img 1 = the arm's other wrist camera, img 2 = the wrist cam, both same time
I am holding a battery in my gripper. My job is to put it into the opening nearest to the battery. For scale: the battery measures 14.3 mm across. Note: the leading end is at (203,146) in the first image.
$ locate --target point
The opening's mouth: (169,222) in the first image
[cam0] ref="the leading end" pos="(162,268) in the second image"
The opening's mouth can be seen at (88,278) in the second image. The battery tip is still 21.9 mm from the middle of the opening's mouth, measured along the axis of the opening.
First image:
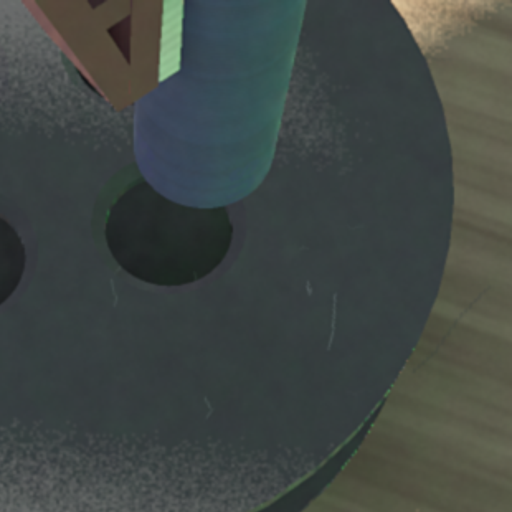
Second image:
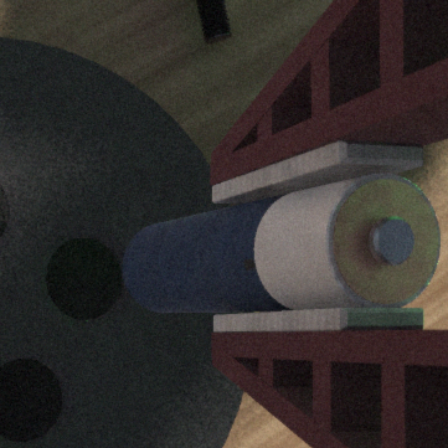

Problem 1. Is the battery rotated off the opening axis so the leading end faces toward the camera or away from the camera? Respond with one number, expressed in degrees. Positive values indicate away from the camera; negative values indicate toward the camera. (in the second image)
-1

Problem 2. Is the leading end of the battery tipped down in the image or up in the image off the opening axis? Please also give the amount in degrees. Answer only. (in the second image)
1° up

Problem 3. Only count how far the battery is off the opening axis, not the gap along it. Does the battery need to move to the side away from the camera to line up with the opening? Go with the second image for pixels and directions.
No

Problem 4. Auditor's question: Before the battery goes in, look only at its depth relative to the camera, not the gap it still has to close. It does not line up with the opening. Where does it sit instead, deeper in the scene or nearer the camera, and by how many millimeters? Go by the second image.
Deeper in the scene, 4 mm
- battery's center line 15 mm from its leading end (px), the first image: (213,62)
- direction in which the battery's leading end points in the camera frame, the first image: [0.01, 0.29, 0.96]
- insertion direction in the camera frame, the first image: [0.01, 0.32, 0.95]
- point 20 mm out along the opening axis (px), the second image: (133,271)
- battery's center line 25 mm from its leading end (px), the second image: (250,257)
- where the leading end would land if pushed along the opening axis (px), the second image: (109,276)
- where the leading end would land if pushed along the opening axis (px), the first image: (193,246)

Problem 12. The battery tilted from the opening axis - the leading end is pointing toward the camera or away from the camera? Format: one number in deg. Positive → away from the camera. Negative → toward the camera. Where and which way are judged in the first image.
+2

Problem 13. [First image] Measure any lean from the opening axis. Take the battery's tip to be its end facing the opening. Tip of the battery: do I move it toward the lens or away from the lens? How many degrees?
Toward the lens, 2°
